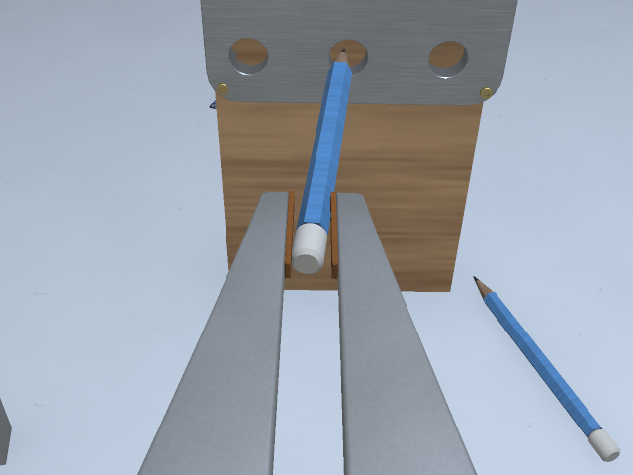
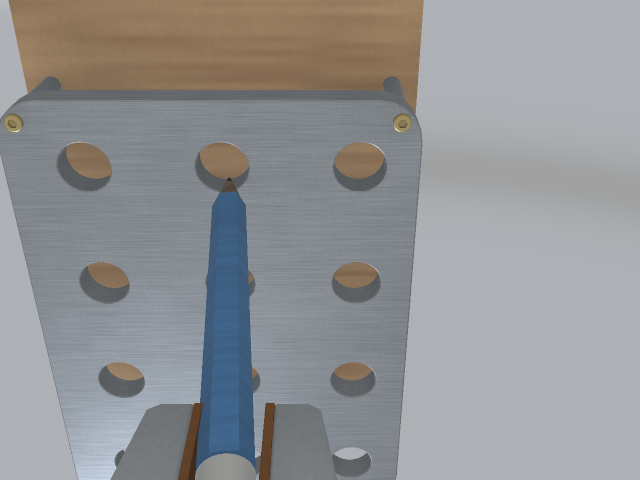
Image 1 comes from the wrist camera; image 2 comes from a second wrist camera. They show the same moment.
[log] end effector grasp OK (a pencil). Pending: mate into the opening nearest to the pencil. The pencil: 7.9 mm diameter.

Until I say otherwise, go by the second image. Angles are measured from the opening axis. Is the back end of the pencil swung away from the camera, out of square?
No
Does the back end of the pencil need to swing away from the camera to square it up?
Yes
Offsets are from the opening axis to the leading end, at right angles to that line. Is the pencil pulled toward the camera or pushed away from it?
pushed
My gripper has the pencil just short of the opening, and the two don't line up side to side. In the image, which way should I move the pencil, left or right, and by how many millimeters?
Left, 2.5 mm
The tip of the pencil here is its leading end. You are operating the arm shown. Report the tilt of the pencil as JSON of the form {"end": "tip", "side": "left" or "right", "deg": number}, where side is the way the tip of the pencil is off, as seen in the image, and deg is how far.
{"end": "tip", "side": "left", "deg": 5}
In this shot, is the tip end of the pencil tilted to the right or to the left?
It's tilted to the left.
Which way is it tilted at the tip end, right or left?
left
